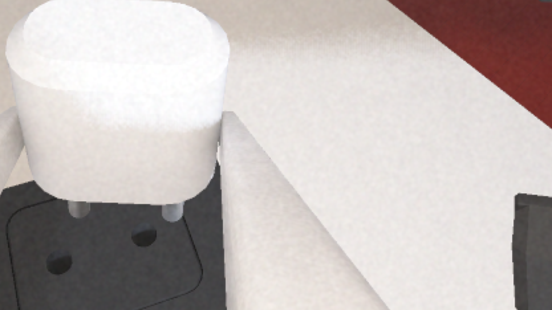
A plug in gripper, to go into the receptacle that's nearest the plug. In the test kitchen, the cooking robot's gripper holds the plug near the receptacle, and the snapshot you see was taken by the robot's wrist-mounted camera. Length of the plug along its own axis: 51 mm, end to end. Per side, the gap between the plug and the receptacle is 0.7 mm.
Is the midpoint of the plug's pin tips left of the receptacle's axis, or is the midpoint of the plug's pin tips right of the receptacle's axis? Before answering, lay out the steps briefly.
Tip at (126, 211), receptacle at (102, 248)
Gap along the axis ≈ 13.2 mm
Pushed straight in, it lands at (130, 240)
Its miss has a component of 28.7 px right
Scale that way ≈ 4.61 px/mm
Offset = 28.7 / 4.61 = 6.2 mm
=> Right
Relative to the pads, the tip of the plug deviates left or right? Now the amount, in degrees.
Left, 2 degrees
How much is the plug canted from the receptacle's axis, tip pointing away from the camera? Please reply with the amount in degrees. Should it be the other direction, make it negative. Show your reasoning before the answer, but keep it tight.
If it were straight, the plug would be seen about 28° from end-on
It's seen about 32° from end-on
Its rear end leans 32 - 28 = 4° away from the camera, so its tip points towards the camera
=> -4
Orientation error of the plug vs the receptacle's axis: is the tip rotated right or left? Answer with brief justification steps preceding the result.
Tip at (126, 211)
50 mm back along its center line: (118, 33)
If it were straight, that would be at (103, 50)
The difference has a component of 18.3 px right
At about 6.68 px/mm, that's 18.3 / 6.68 = 2.7 mm
Its rear end leans asin(2.7 / 50) = 3° that way, so its tip points left
=> Left
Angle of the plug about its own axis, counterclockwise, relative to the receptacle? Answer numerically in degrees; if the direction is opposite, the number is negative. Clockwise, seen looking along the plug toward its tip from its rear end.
-20
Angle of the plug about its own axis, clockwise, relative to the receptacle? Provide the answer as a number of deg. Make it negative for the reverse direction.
+20
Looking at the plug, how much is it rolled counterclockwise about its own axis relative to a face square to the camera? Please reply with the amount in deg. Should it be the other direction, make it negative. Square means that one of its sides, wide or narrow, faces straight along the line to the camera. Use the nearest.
-8
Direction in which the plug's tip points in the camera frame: [-0.06, 0.73, 0.68]
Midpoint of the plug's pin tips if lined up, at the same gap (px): (96, 219)
